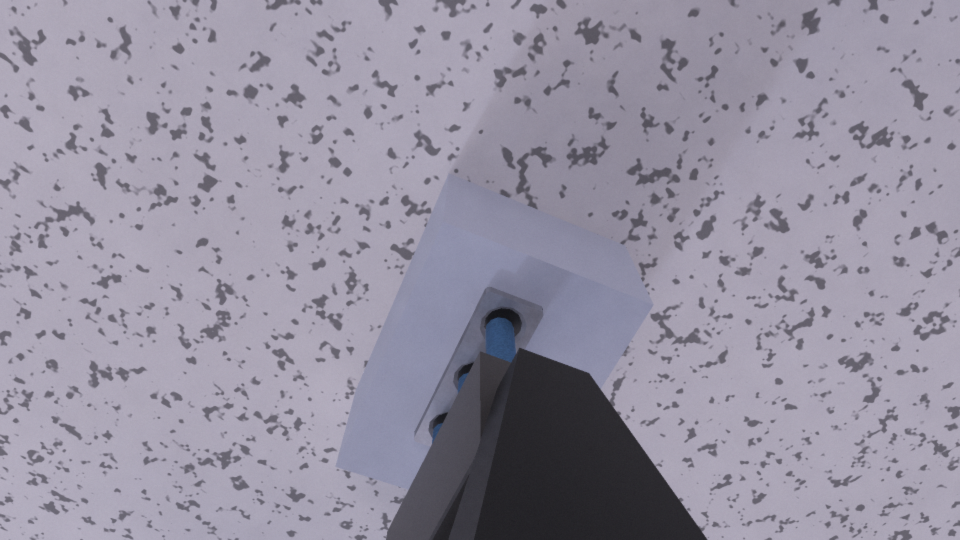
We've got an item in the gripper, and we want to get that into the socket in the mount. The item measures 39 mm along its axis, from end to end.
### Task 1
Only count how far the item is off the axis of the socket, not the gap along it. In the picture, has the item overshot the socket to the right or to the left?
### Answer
It has overshot to the left.
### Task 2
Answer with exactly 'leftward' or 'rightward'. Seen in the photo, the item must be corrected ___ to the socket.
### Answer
rightward
